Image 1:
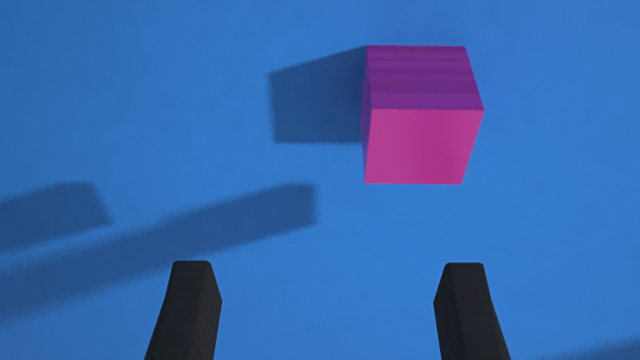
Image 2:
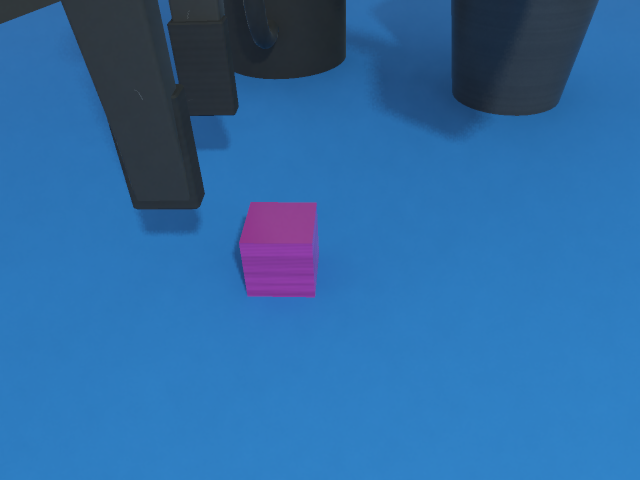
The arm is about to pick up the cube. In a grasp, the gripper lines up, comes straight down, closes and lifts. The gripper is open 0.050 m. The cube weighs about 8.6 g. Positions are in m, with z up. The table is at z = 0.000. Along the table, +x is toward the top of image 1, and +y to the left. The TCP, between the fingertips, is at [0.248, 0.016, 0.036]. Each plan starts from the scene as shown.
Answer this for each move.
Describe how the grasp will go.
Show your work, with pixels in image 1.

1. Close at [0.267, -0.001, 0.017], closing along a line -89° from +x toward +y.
Open fingertips: [294, 164] and [519, 163]
Their height above the table: 0.017 m
Way in: clear.
The fingers overlap it by 0.004 m from their tips.
Width at the pads: 0.020 m
Once gripped, the pads press on it head-on.
Weight: about 8.6 g
Center of mass: [414, 115], 0.007 m horizontally from the middle of where it's gripped
The pads can hold that.
Answer: It's held firmly, and lifts cleanly.

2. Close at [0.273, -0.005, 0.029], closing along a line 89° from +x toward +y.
Open fingertips: [306, 186] and [558, 191]
Their height above the table: 0.029 m
Way in: clear.
Between the pads: nothing. They close 0.008 m short of it.
Answer: The fingers miss it, and close on air.

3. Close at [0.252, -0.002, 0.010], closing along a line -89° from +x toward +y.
Open fingertips: [299, 184] and [497, 184]
Their height above the table: 0.010 m
Way in: clear.
Between the pads: nothing. They close 0.005 m to the side of it.
Answer: The fingers miss it, and close on air.

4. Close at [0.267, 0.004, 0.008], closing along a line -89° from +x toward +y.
Open fingertips: [271, 139] and [485, 138]
Their height above the table: 0.008 m
Way in: clear.
The fingers overlap it by 0.013 m from their tips.
Width at the pads: 0.020 m
Once gripped, the pads press on it head-on.
Weight: about 8.6 g
Center of mass: [414, 115], 0.008 m horizontally from the middle of where it's gripped
The pads can hold that.
Answer: It's held firmly, and lifts cleanly.

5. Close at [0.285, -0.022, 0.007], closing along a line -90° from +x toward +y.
Open fingertips: [390, 68] and [630, 68]
Their height above the table: 0.007 m
Way in: a finger hits the cube at [385, 144].
Answer: A finger hits the cube on the way in.

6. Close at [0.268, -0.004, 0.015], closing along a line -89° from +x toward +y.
Open fingertips: [304, 155] and [527, 154]
Their height above the table: 0.015 m
Way in: clear.
The fingers overlap it by 0.007 m from their tips.
Width at the pads: 0.020 m
Once gripped, the pads press on it head-on.
Weight: about 8.6 g
Center of mass: [414, 115], 0.007 m horizontally from the middle of where it's gripped
The pads can hold that.
Answer: It's held firmly, and lifts cleanly.

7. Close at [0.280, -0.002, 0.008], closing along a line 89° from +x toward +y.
Open fingertips: [294, 91] and [525, 96]
Their height above the table: 0.008 m
Way in: clear.
The fingers overlap it by 0.013 m from their tips.
Width at the pads: 0.020 m
Once gripped, the pads press on it head-on.
Weight: about 8.6 g
Center of mass: [414, 115], 0.005 m horizontally from the middle of where it's gripped
The pads can hold that.
Answer: It's held firmly, and lifts cleanly.

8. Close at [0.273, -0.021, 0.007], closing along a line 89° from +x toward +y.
Open fingertips: [380, 114] and [601, 119]
Their height above the table: 0.007 m
Way in: a finger hits the cube at [370, 126].
Answer: A finger hits the cube on the way in.
